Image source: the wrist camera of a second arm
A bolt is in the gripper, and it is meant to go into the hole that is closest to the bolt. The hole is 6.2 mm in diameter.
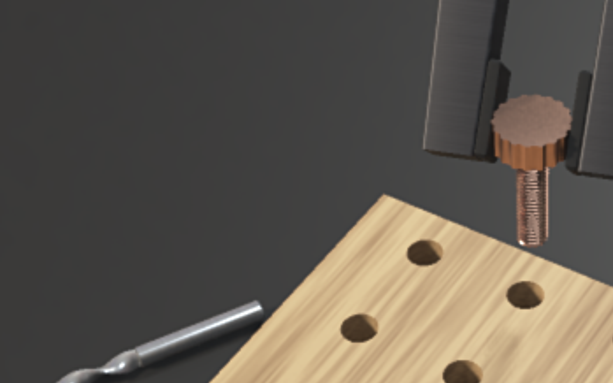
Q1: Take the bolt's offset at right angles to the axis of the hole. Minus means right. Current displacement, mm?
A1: -1 mm
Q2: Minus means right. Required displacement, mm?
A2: 1 mm
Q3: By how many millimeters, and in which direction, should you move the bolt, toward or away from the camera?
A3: 4 mm toward the camera
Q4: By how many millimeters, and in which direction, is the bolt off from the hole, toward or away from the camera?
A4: 4 mm away from the camera
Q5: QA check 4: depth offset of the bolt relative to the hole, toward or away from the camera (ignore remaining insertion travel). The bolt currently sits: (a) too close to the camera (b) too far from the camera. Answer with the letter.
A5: b
